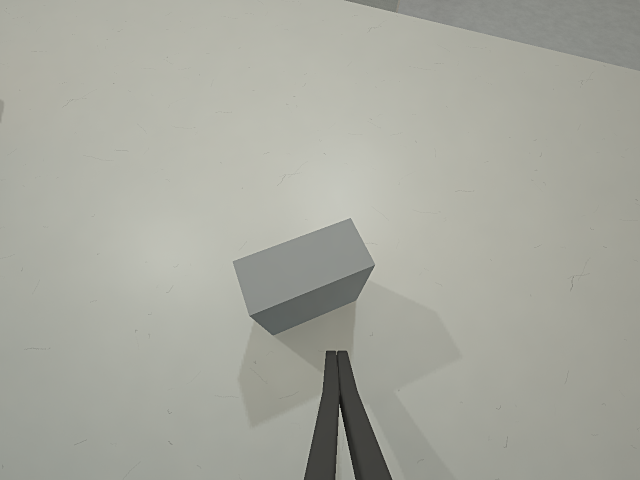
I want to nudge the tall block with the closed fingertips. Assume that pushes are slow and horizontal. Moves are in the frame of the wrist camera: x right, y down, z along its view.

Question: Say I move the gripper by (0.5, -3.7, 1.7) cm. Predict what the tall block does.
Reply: It slides, and turns counterclockwise by about 20° (seen from above).

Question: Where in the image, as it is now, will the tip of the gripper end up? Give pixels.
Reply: (342, 283)

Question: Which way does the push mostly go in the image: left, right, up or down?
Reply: up
